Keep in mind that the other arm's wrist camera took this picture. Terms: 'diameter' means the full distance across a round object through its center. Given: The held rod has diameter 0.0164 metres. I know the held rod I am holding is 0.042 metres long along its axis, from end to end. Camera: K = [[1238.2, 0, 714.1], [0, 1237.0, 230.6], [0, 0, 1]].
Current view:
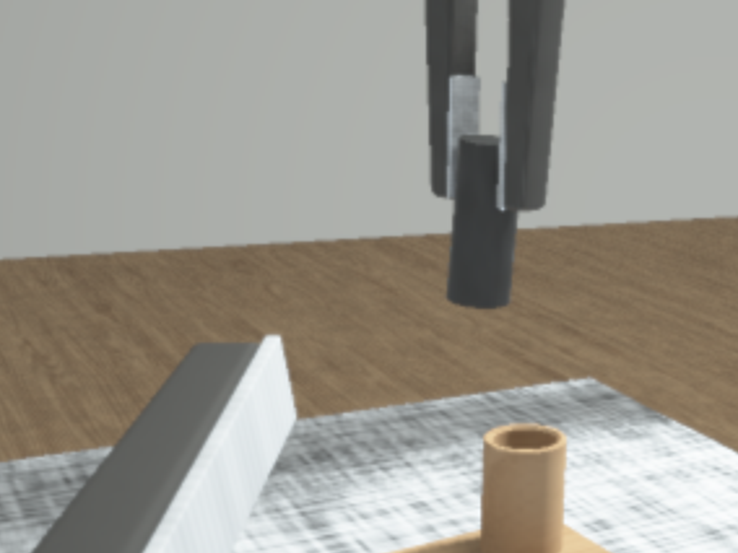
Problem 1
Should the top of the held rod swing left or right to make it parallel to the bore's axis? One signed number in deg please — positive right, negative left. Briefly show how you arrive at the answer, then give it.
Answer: Tip at x=478, y=299
30 mm back along its center line: x=488, y=186
If it were straight, that would be at x=481, y=185
The difference has a component of 6.7 px right
At about 3.99 px/mm, that's 6.7 / 3.99 = 1.7 mm
Its top leans asin(1.7 / 30) = 3° that way, so its tip points left
Answer: -3

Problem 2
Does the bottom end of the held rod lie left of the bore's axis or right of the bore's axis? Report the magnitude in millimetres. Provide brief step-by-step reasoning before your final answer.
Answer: Tip at x=478, y=299, bore at x=525, y=437
Gap along the axis ≈ 39.1 mm
Pushed straight in, it lands at x=474, y=443
Its miss has a component of 51.0 px left
Scale that way ≈ 3.79 px/mm
Offset = 51.0 / 3.79 = 13.5 mm
Answer: left, 13.5 mm

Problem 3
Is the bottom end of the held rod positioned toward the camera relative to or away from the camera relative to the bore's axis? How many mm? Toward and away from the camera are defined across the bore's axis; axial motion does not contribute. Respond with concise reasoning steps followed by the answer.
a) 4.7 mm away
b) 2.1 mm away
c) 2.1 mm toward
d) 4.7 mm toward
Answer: Tip at x=478, y=299, bore at x=525, y=437
Gap along the axis ≈ 39.1 mm
Pushed straight in, it lands at x=474, y=443
Its miss has a component of 6.0 px toward the camera
Scale that way ≈ 1.27 px/mm
Offset = 6.0 / 1.27 = 4.7 mm
Answer: d

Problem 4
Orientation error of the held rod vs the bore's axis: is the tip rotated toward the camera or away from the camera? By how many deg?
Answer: away, 3 degrees
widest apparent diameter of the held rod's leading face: 64 px
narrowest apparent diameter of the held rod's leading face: 18 px
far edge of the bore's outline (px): x=525, y=426
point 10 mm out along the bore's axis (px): x=526, y=401
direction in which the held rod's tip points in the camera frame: [-0.12, 0.97, 0.21]
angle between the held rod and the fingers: 4 degrees
